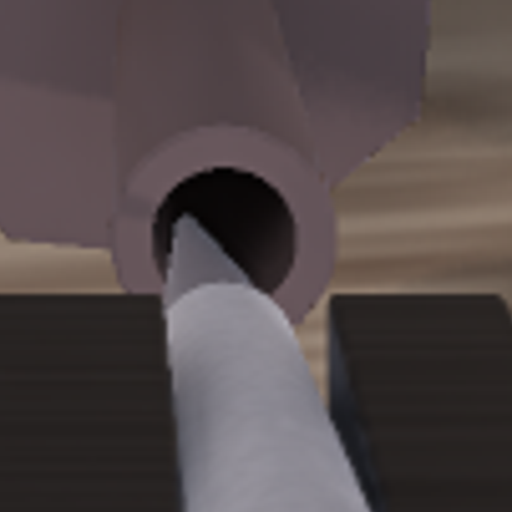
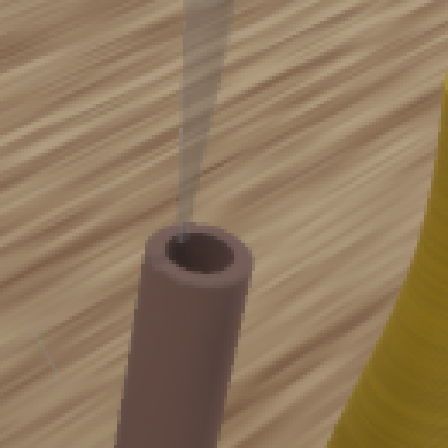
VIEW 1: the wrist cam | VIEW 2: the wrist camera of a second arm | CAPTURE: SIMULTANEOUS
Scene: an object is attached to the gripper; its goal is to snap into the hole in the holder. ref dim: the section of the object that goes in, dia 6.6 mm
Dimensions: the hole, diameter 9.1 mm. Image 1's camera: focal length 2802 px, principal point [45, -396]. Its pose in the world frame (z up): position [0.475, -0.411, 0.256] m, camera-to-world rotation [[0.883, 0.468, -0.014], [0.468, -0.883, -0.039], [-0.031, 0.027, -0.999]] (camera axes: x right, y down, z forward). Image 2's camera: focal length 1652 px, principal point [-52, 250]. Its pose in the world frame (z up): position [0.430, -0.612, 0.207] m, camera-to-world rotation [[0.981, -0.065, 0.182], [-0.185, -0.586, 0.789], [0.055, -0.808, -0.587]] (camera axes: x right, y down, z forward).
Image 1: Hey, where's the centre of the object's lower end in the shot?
[186, 226]
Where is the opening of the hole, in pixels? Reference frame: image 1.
[224, 240]
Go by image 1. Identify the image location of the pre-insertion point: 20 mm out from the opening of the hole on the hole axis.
[235, 332]
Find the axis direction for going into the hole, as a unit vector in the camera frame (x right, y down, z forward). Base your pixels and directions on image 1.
[0.03, -0.03, 1.00]
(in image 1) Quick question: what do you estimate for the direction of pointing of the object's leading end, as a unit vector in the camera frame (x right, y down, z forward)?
[0.00, 0.05, 1.00]
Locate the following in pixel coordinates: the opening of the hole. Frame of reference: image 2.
[199, 252]
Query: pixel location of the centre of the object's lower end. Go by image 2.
[181, 240]
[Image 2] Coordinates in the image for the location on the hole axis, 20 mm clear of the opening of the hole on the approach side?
[222, 120]
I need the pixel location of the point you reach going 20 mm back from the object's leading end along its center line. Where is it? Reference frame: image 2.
[198, 100]
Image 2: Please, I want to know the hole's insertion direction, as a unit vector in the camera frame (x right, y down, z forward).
[-0.06, 0.81, 0.59]
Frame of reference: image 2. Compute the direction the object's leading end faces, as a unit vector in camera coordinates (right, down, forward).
[-0.03, 0.85, 0.52]
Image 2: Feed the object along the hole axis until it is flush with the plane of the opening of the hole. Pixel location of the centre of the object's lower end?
[179, 253]
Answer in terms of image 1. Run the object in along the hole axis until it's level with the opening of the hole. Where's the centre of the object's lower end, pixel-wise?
[185, 218]
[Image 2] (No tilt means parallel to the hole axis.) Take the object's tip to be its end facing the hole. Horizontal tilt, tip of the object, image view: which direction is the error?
Right
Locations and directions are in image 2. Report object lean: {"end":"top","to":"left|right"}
{"end":"top","to":"left"}
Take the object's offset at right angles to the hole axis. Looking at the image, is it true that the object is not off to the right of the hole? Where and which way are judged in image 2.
Yes
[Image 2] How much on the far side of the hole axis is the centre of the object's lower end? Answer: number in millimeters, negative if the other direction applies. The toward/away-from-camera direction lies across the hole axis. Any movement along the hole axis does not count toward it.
-1
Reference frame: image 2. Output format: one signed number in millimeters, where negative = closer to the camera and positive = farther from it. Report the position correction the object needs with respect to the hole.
1
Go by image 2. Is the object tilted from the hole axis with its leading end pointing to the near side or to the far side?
near side
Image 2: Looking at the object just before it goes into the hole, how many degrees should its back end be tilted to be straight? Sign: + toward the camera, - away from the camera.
+4°
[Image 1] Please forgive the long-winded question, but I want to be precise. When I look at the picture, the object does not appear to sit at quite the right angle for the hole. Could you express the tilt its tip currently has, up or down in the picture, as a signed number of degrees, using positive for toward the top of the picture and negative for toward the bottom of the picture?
-5°
